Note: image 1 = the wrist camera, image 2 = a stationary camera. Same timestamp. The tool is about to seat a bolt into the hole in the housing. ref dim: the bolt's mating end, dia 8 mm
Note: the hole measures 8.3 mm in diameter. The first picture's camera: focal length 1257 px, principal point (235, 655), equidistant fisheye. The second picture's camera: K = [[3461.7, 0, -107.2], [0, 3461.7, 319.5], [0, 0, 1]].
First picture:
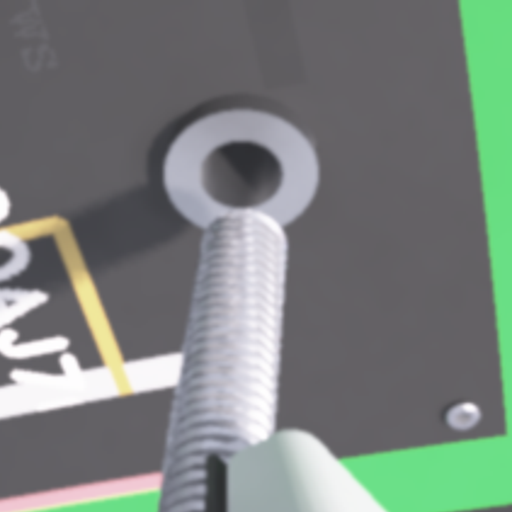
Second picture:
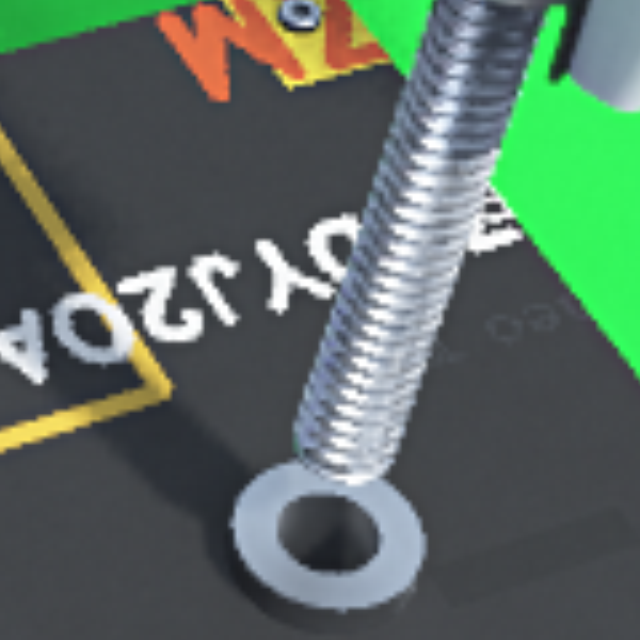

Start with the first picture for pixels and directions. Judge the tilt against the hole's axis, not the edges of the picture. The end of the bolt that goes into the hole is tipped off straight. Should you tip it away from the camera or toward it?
toward

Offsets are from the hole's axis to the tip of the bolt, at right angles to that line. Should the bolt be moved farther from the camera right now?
No

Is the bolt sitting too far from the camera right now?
Yes

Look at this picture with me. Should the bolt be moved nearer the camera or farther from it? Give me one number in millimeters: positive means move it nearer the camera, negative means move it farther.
+0.9 mm

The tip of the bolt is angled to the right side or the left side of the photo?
It is angled to the right side.
